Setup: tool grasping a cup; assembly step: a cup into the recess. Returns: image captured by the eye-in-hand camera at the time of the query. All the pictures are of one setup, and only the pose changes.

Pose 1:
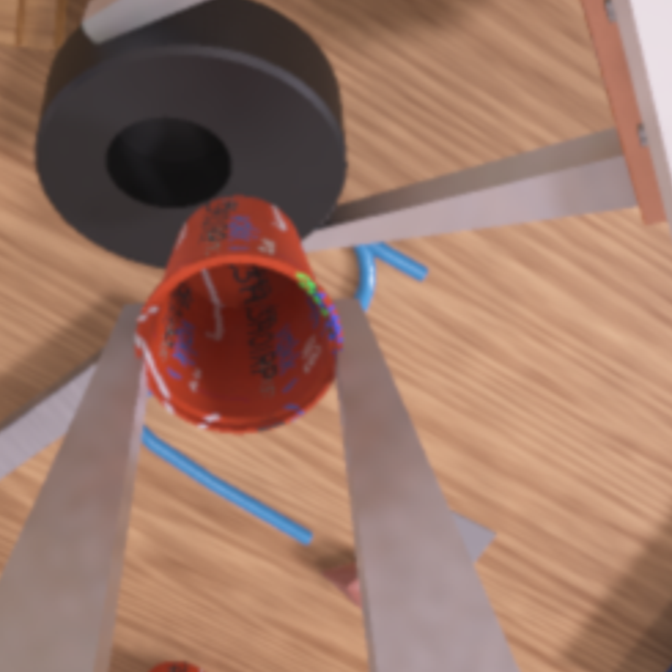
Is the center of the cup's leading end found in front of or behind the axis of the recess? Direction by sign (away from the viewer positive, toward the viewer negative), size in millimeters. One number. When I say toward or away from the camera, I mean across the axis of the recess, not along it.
4
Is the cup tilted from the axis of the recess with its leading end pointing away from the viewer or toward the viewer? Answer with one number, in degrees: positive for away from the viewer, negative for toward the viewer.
25
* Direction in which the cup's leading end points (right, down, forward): [-0.01, -0.48, 0.88]

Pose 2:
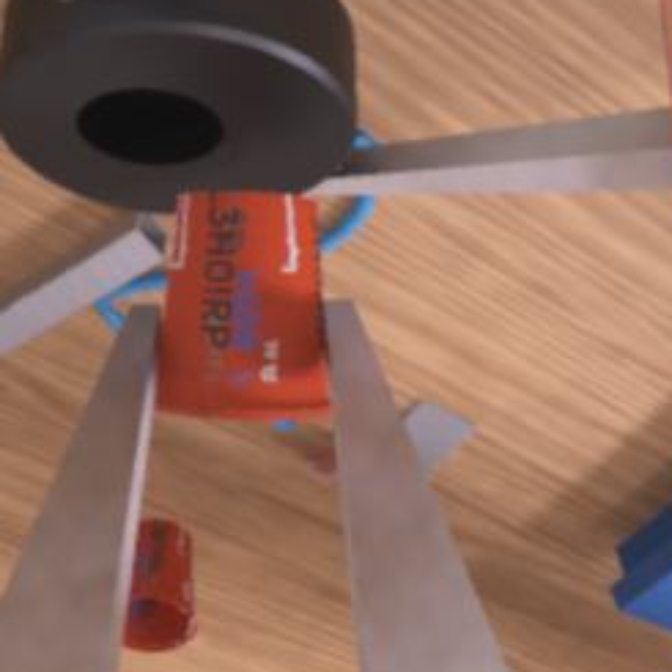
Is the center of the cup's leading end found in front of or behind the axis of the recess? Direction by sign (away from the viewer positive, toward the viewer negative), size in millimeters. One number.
1
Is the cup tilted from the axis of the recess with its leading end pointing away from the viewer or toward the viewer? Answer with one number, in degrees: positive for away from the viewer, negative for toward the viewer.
-21
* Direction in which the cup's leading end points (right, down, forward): [0.04, -1.00, -0.02]

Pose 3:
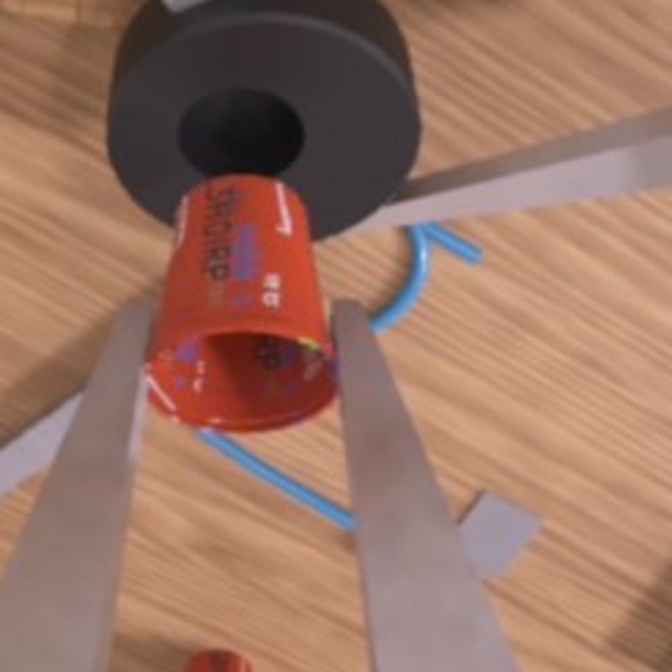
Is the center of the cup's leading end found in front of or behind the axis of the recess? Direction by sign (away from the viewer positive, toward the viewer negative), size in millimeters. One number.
0
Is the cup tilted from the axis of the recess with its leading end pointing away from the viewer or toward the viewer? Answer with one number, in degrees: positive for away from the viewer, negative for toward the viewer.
0
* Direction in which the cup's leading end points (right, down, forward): [-0.01, -0.81, 0.59]

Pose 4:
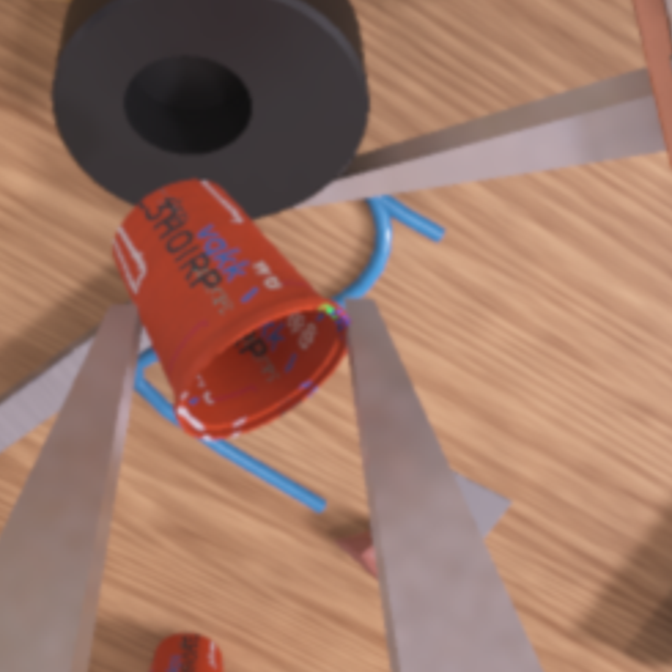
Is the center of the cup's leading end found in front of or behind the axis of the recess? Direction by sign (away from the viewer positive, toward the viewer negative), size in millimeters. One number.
5
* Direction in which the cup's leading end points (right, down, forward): [-0.48, -0.71, 0.51]

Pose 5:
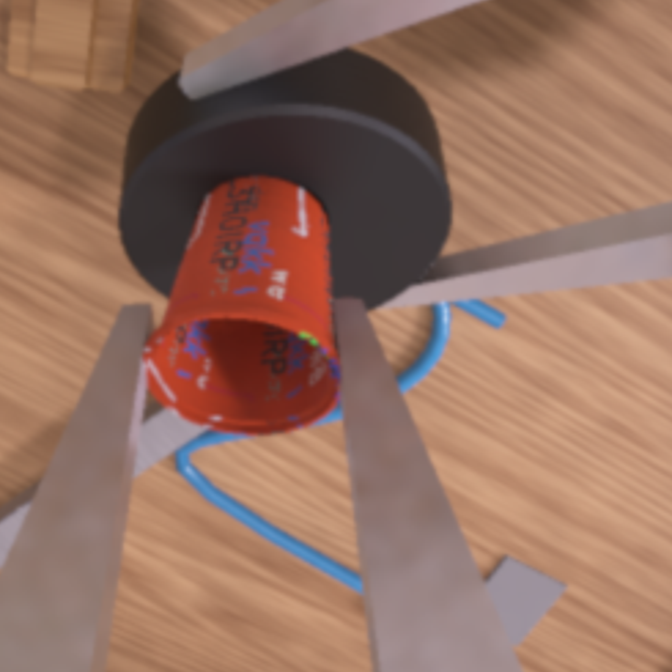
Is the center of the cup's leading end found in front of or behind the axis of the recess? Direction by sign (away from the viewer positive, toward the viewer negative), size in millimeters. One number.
-2
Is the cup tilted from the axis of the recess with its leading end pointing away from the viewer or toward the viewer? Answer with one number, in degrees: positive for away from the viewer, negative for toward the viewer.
4
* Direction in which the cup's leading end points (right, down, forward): [0.10, -0.76, 0.64]
